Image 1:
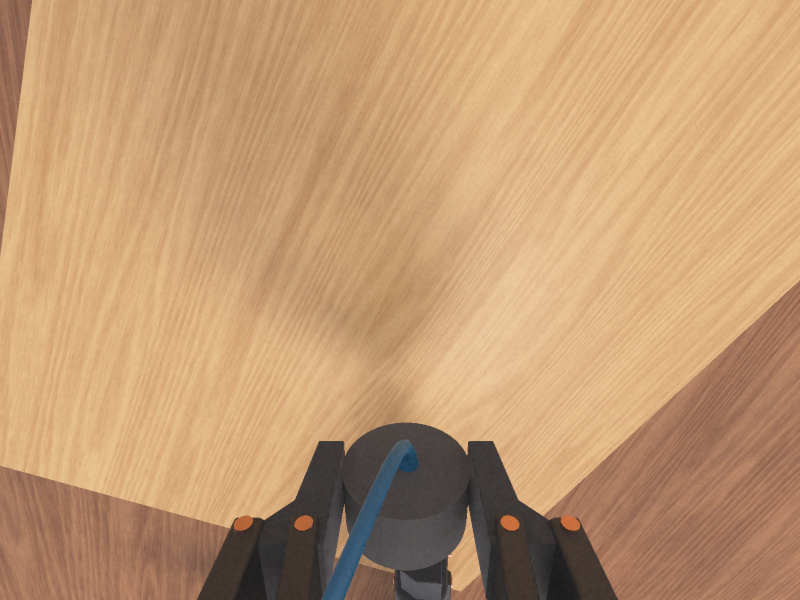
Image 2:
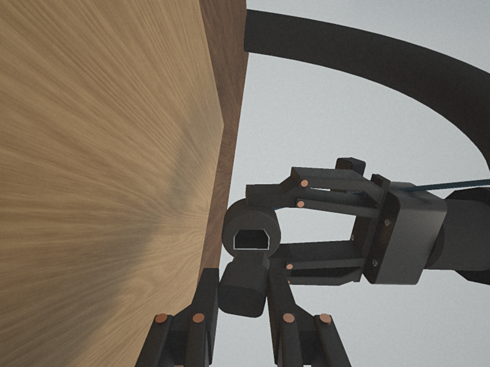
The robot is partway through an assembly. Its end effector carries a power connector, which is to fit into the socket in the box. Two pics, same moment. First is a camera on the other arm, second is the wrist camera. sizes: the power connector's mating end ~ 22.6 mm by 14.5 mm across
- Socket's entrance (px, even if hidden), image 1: (408, 514)
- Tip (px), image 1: (421, 547)
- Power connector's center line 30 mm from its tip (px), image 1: (421, 583)
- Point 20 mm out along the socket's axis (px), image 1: (408, 553)
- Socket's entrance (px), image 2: (251, 239)
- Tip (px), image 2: (251, 260)
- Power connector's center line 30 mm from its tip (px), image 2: (241, 295)
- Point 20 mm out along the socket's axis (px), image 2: (252, 257)
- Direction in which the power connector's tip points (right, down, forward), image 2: [0.19, -0.36, 0.91]
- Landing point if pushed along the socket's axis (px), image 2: (250, 245)
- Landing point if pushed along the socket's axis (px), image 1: (422, 514)
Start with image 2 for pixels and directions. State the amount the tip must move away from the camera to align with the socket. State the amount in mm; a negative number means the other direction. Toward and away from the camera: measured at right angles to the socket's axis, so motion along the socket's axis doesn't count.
-5
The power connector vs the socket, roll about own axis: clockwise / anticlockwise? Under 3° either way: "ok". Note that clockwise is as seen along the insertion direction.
ok
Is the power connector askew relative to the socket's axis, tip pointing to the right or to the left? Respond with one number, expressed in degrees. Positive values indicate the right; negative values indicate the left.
11
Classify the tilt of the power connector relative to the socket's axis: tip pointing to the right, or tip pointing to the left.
Right
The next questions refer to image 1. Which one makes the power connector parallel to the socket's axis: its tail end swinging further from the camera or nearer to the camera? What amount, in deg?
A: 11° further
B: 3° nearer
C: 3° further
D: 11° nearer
D
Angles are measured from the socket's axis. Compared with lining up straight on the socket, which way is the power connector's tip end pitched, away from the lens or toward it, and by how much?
Toward the lens, 11°
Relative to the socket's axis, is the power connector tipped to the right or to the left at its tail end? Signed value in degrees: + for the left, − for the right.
-1
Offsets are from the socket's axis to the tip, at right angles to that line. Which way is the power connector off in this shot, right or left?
It's off to the right.
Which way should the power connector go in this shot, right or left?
It should go left.
